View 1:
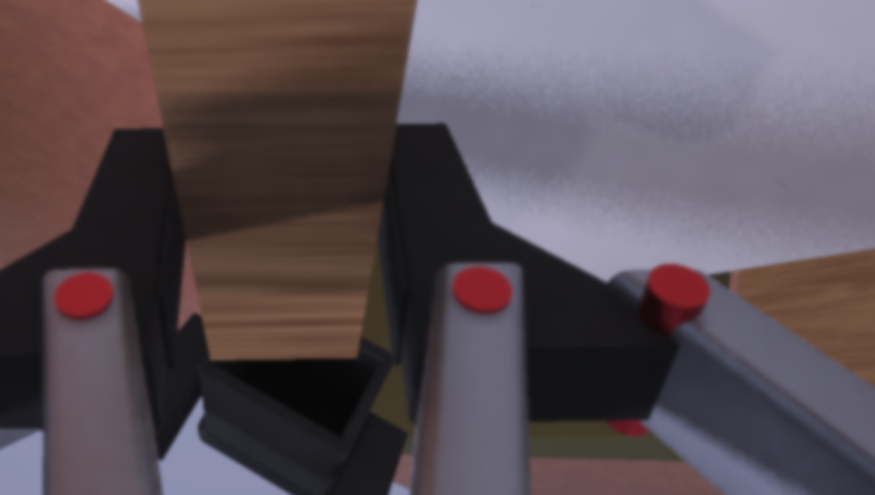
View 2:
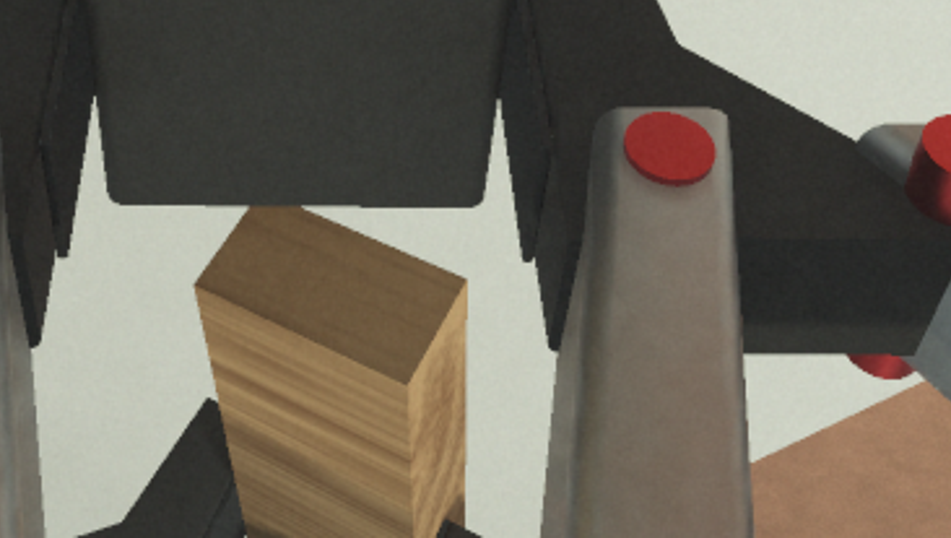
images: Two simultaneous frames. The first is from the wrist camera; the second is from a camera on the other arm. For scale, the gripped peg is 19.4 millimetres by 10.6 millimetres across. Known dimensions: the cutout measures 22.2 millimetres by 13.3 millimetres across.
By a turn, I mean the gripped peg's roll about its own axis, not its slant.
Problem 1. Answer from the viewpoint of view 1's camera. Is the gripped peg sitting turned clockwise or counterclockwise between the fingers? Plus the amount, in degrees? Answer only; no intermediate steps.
0°
